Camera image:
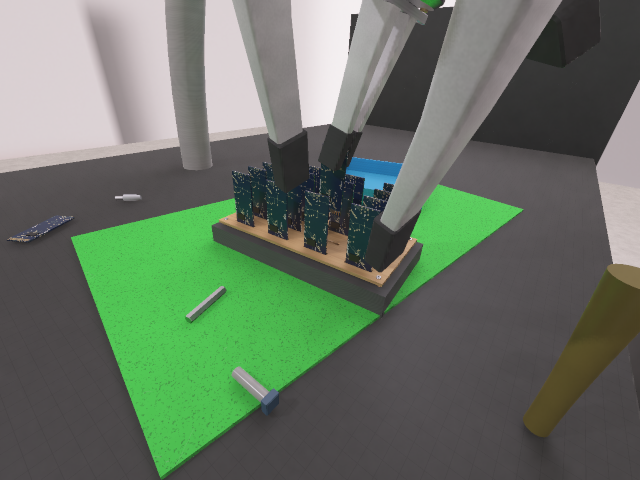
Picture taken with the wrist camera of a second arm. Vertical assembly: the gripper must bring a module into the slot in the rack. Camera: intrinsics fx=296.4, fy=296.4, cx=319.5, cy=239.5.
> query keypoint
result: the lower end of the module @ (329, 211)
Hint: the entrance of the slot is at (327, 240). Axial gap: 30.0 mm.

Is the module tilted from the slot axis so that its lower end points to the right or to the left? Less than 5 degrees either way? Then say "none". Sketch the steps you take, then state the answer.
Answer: Lower end at (329, 211)
30 mm back along its center line: (332, 181)
If it were straight, that would be at (331, 179)
The difference has a component of 0.9 px to the right
At about 1.18 px/mm, that's 0.9 / 1.18 = 0.8 mm
Its rear end leans asin(0.8 / 30) = 2° that way, so its lower end points to the left
Answer: none
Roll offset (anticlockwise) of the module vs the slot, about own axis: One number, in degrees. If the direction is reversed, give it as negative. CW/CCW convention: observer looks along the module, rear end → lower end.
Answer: -2
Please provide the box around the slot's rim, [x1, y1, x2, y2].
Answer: [315, 236, 339, 245]
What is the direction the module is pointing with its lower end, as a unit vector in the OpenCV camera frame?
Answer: [-0.06, 0.81, 0.59]
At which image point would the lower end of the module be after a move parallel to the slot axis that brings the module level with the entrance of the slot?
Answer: (327, 240)
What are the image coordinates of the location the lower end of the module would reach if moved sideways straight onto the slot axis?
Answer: (329, 211)
